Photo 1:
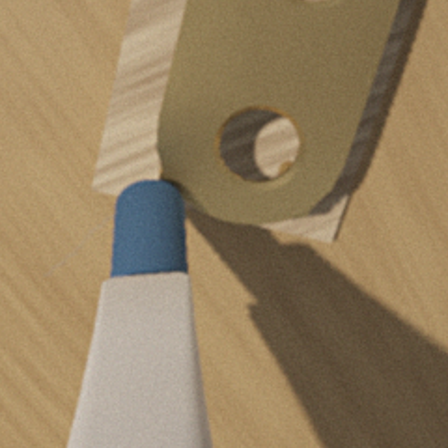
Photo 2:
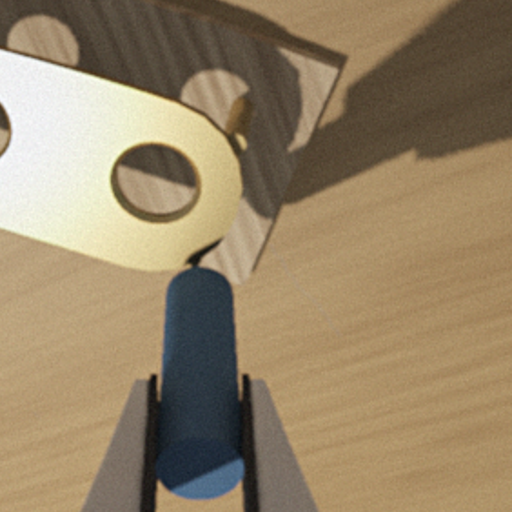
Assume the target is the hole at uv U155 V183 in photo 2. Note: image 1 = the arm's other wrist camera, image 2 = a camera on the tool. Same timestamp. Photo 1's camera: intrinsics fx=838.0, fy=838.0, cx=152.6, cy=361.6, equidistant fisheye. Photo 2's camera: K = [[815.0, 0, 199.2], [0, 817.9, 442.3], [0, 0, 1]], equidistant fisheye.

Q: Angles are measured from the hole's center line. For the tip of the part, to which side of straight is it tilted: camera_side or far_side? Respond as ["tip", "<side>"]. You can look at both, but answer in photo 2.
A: ["tip", "far_side"]
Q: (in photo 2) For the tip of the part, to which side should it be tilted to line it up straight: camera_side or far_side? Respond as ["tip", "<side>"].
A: ["tip", "camera_side"]
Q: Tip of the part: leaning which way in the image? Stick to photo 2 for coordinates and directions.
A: Left
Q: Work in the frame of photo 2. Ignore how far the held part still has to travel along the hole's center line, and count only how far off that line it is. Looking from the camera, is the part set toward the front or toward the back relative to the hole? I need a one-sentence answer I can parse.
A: It is set toward the back.
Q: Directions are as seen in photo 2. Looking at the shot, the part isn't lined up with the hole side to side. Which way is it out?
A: Right
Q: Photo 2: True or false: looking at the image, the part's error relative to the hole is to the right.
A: True
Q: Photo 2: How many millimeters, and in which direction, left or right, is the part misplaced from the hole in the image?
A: 15.4 mm, right
